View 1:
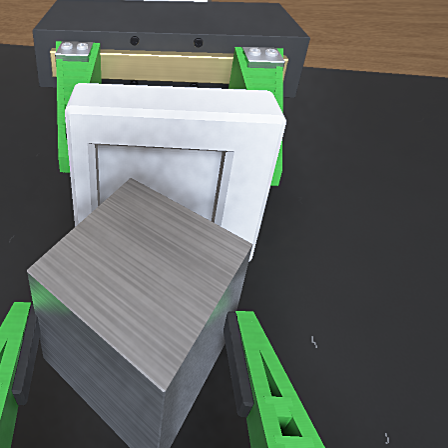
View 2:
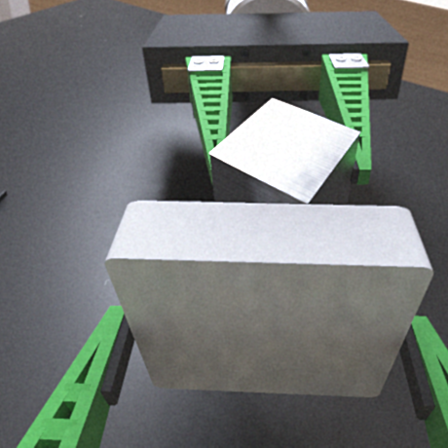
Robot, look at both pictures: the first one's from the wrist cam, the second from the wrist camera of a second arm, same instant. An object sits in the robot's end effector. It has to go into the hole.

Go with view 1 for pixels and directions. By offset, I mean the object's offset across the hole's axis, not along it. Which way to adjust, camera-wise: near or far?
Far.
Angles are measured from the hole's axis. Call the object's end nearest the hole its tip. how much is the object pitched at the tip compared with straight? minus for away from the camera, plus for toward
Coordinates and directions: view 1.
-3°
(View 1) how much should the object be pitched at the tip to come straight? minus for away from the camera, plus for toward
+3°
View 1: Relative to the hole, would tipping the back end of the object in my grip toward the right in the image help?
Yes
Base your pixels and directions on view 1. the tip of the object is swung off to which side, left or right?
right
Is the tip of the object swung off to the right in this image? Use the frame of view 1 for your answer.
Yes.
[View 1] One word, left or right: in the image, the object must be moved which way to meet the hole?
left
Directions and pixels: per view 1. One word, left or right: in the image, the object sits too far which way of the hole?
right
